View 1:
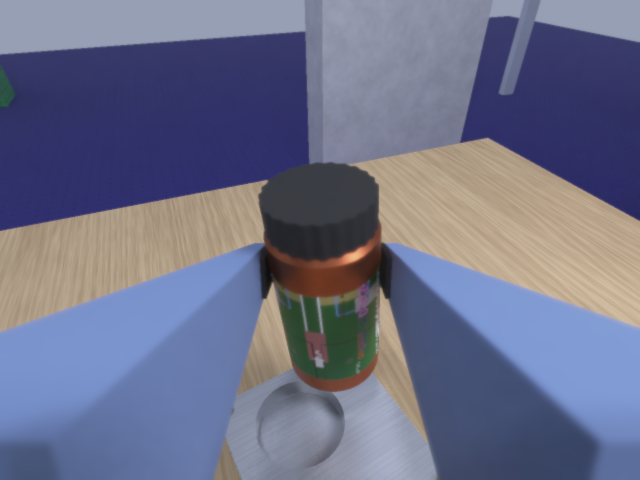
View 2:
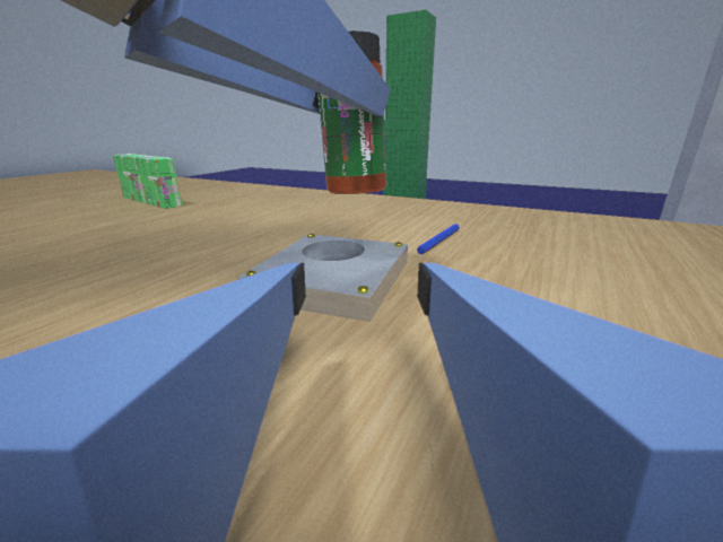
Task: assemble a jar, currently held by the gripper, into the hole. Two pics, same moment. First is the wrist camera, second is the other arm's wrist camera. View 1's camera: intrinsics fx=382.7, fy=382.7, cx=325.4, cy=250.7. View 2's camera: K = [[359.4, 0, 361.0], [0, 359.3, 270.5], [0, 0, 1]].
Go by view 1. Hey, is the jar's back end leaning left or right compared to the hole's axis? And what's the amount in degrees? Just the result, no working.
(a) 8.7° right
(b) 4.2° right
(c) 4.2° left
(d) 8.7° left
c
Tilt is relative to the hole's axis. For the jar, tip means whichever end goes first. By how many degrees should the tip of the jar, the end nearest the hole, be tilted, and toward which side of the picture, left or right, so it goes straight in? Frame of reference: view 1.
4.2° to the left
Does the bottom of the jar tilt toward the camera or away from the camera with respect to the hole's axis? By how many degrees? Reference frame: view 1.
0.4° away
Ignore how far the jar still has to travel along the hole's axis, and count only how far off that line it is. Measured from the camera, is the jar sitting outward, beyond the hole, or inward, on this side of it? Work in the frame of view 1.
Outward
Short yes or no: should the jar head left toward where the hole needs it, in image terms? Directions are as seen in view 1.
Yes
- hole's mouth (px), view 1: (300, 421)
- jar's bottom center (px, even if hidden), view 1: (334, 354)
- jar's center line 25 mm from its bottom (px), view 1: (330, 315)
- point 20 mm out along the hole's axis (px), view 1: (298, 399)
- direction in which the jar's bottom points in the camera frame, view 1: [0.07, 0.77, 0.64]
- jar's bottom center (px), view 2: (357, 190)
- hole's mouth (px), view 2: (333, 249)
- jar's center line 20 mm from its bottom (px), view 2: (354, 156)
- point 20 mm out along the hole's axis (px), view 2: (332, 221)
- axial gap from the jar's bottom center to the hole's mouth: 4.1 cm
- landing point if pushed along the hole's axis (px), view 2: (357, 253)
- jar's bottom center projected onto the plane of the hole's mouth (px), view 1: (333, 404)
